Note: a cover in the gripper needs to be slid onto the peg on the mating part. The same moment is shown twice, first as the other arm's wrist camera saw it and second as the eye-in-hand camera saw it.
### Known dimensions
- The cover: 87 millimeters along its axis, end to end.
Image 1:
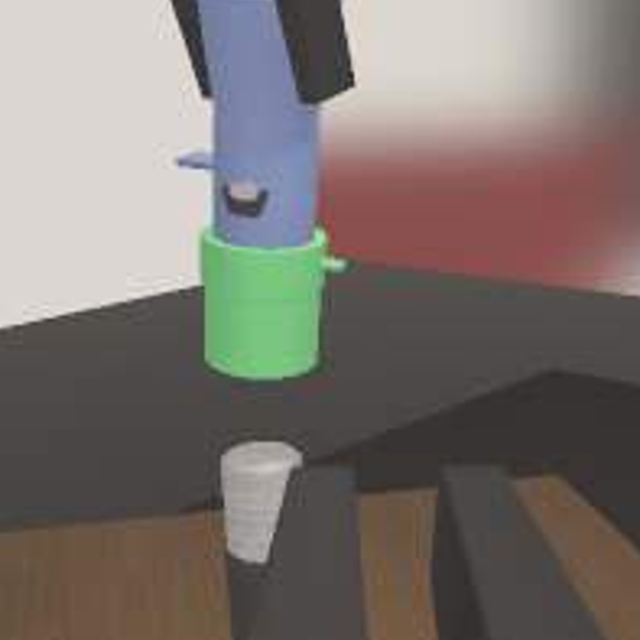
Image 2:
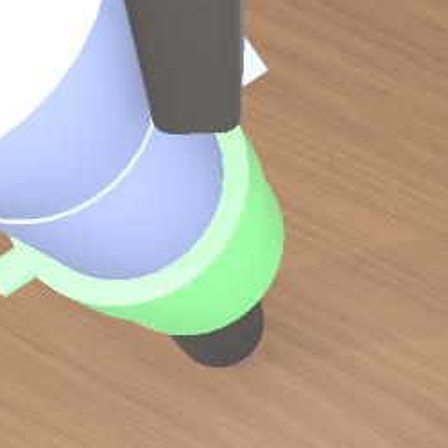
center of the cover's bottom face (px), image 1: (260, 357)
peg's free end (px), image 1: (260, 452)
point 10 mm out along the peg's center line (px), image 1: (257, 417)
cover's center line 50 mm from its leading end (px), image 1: (265, 163)
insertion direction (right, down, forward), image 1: [0.05, 0.91, 0.41]
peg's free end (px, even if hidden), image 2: (180, 243)
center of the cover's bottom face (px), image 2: (189, 239)
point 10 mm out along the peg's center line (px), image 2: (174, 230)
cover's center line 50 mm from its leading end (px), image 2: (73, 134)
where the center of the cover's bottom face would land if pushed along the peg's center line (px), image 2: (203, 271)
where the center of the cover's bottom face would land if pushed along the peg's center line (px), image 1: (266, 444)
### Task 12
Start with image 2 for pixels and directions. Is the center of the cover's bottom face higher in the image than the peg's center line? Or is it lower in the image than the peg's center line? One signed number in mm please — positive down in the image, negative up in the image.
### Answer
5.1
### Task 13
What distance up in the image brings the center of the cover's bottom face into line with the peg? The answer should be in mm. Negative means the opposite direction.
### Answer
5.1
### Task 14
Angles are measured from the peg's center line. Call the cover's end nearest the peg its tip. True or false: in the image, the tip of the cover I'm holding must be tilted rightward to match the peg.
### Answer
False
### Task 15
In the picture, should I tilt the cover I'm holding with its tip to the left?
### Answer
Yes
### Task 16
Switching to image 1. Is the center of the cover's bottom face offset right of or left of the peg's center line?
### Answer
right
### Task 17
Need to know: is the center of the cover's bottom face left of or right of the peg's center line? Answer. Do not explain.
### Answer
right
